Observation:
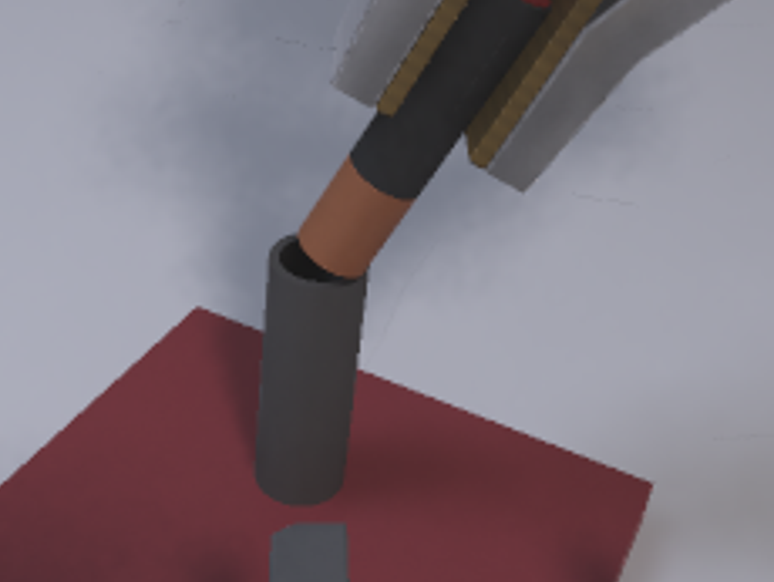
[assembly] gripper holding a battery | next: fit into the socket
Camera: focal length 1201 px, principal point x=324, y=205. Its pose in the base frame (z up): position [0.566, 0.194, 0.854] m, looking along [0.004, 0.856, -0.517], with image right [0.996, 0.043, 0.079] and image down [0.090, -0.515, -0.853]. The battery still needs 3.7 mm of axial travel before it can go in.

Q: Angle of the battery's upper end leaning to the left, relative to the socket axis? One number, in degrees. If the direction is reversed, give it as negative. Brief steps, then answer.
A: Tip at x=330, y=252
30 mm back along its center line: x=451, y=76
If it were straight, that would be at x=350, y=45
The difference has a component of 103.9 px to the right
At about 8.21 px/mm, that's 103.9 / 8.21 = 12.7 mm
Its upper end leans asin(12.7 / 30) = 25° that way, so its tip points to the left
Final answer: -25

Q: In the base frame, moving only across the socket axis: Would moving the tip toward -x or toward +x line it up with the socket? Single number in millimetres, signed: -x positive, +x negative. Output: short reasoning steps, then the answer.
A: Move to the right ≈ -1.5 mm, along [1.00, -0.01, 0.00]
Move further from the camera ≈ 3.6 mm, along [0.01, 1.00, 0.00]
x: -1.5 × 1.0 + 3.6 × 0.01 = -1.5 mm
Final answer: +1.5

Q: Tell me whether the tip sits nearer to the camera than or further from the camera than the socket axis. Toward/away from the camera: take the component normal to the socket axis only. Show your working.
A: Tip at x=330, y=252, socket at x=319, y=259
Gap along the axis ≈ 3.7 mm
Pushed straight in, it lands at x=328, y=274
Its miss has a component of 14.8 px nearer to the camera
Scale that way ≈ 4.09 px/mm
Offset = 14.8 / 4.09 = 3.6 mm
Final answer: nearer

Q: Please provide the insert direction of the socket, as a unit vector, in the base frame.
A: [0.00, 0.00, -1.00]

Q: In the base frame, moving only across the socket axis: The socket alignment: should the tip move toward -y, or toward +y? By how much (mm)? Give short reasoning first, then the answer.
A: Move to the right ≈ -1.5 mm, along [1.00, -0.01, 0.00]
Move further from the camera ≈ 3.6 mm, along [0.01, 1.00, 0.00]
y: -1.5 × -0.01 + 3.6 × 1.0 = 3.6 mm
Final answer: +y, 3.6 mm

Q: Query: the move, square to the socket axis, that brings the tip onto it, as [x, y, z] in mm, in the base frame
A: [-1.4, 3.6, 0.0]

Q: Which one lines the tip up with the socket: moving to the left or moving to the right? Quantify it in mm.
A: left, 1.5 mm

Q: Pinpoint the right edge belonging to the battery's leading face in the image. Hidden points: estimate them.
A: x=363, y=268

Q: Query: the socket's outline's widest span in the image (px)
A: 80 px

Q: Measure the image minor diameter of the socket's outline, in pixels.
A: 44 px

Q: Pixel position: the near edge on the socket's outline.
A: x=316, y=281

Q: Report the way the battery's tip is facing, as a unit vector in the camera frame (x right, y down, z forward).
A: [-0.49, 0.74, 0.46]

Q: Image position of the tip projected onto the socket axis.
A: x=321, y=236
